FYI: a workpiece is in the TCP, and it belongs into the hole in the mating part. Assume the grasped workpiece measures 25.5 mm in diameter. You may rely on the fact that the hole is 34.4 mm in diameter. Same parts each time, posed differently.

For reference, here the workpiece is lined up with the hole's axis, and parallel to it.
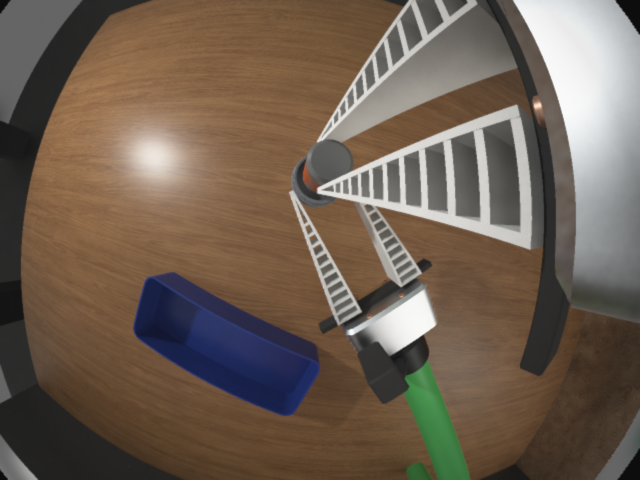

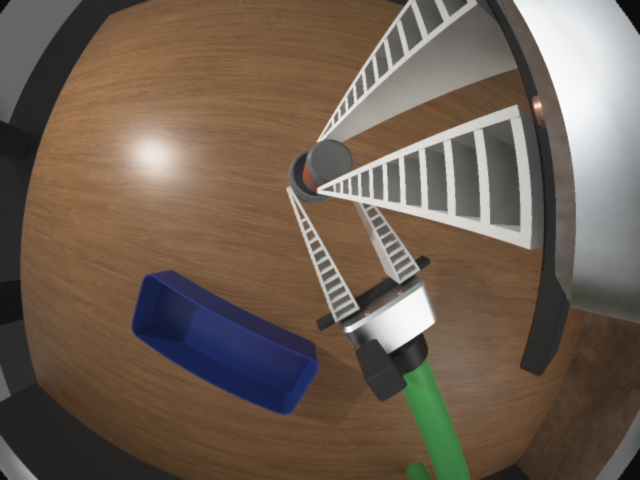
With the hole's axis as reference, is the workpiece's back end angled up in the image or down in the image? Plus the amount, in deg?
0.0 degrees

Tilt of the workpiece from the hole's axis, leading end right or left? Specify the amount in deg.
0.0 degrees

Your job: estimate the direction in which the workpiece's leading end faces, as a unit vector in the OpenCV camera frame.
[-0.09, -0.08, 0.99]

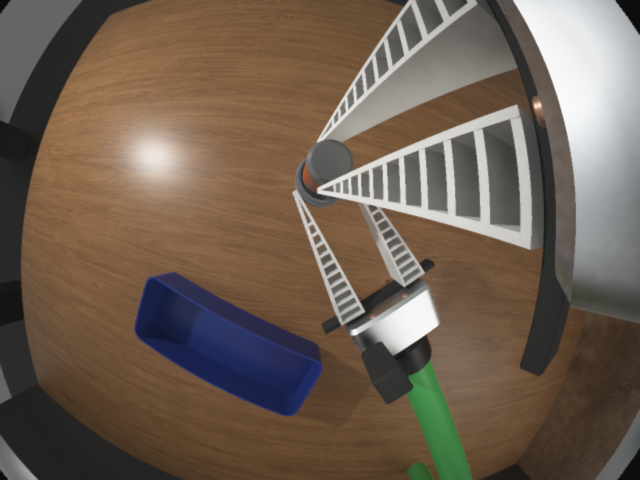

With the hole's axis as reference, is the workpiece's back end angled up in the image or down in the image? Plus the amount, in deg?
down, 0.2 degrees

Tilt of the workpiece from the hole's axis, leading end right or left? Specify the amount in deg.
left, 0.2 degrees

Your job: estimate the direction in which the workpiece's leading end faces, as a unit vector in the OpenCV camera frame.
[-0.09, -0.08, 0.99]

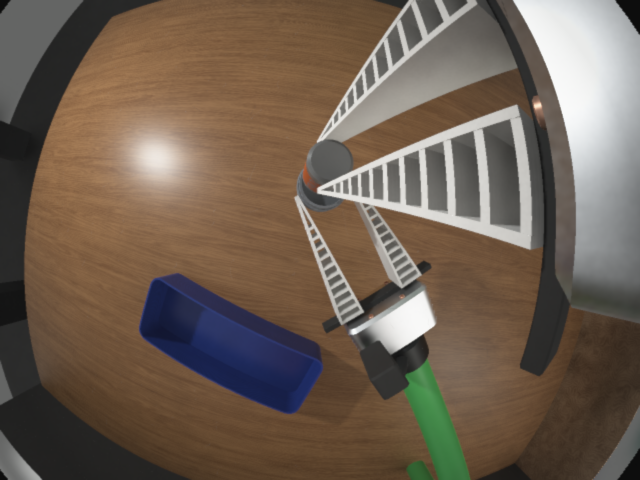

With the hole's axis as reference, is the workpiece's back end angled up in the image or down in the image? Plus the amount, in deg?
0.0 degrees

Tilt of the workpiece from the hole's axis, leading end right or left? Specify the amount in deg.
left, 0.5 degrees

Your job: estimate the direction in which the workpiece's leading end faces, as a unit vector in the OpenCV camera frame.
[-0.09, -0.08, 0.99]

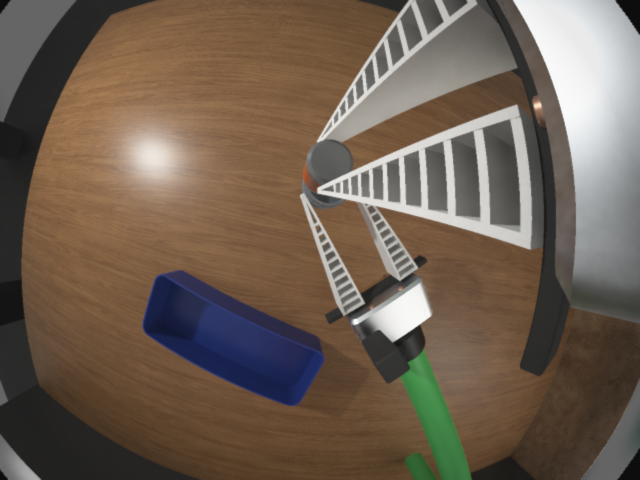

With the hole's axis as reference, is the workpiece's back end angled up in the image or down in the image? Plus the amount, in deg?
up, 0.3 degrees

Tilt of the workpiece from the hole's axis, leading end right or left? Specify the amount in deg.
right, 1.6 degrees

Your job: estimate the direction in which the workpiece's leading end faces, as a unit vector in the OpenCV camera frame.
[-0.09, -0.08, 0.99]

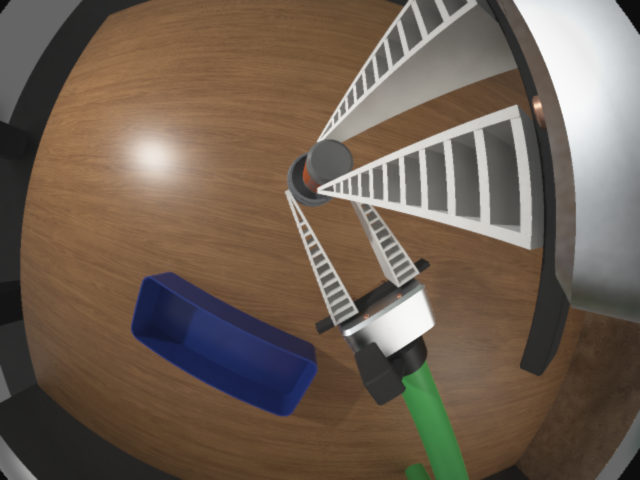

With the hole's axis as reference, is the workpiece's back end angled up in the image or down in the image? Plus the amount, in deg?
up, 0.4 degrees

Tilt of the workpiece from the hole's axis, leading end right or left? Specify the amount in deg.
0.0 degrees

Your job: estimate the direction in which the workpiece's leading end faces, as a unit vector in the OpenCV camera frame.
[-0.09, -0.07, 0.99]

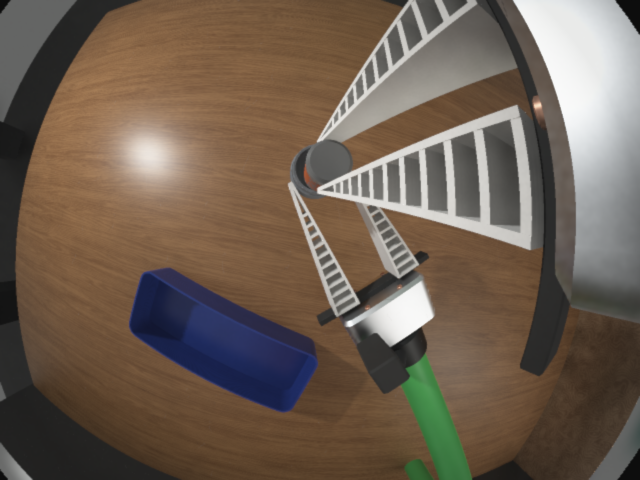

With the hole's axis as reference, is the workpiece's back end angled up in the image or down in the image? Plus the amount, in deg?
down, 1.5 degrees

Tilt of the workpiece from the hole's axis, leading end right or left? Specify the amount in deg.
right, 3.0 degrees

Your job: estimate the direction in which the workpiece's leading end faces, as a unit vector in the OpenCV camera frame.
[-0.06, -0.10, 0.99]

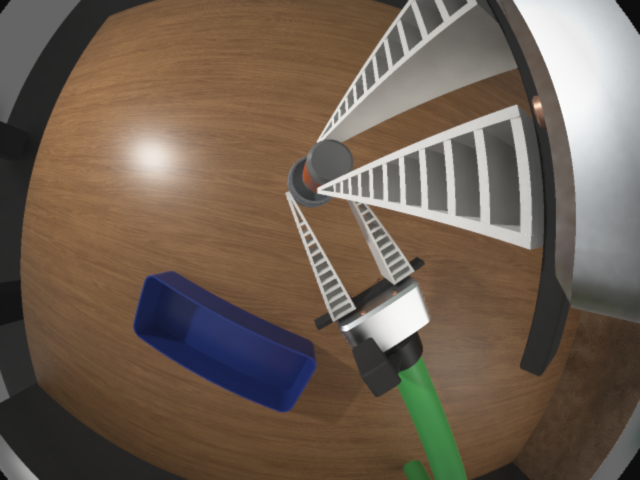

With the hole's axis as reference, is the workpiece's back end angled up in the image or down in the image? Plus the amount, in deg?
up, 0.2 degrees

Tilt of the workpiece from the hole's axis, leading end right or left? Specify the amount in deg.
right, 0.1 degrees

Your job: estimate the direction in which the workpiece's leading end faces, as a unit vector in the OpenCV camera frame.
[-0.10, -0.08, 0.99]
